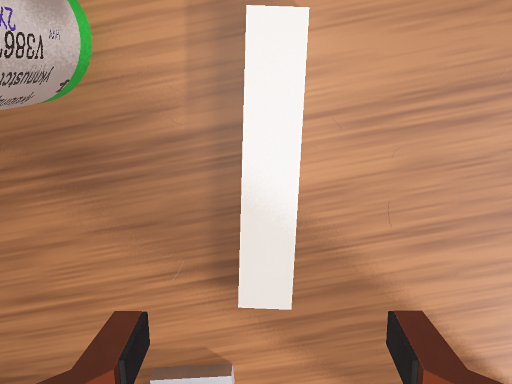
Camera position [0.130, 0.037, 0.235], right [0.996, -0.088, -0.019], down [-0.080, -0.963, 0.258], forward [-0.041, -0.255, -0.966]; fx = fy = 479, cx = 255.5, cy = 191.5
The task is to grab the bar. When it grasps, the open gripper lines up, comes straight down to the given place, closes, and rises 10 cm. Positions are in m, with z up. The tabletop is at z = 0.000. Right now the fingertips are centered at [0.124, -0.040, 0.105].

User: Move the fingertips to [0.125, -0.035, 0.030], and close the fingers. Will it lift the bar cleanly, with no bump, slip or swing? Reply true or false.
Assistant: false

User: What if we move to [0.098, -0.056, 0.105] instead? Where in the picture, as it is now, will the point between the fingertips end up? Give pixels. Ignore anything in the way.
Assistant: [188, 377]

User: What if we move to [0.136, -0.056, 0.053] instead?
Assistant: [297, 293]

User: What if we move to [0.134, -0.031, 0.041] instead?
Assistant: [286, 227]

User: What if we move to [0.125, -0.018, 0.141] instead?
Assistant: [262, 322]

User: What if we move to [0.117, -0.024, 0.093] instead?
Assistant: [239, 264]

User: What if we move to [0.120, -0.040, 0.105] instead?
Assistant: [254, 328]

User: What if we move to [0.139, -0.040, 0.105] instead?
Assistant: [315, 324]
